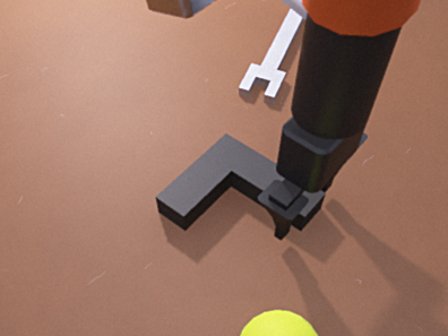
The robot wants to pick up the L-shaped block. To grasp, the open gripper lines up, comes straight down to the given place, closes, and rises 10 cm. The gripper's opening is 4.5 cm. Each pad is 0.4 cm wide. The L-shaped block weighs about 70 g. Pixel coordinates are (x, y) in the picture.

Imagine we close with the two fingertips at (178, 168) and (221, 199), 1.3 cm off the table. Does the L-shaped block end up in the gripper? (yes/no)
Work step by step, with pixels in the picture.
Way in: clear.
The fingers overlap it by 0.7 cm from their tips.
Width at the pads: 2.7 cm
Once gripped, the pads press on it head-on.
Weight: about 70 g
Center of mass: (237, 184), 2.9 cm horizontally from the middle of where it's gripped
The pads can hold that.
Answer: yes
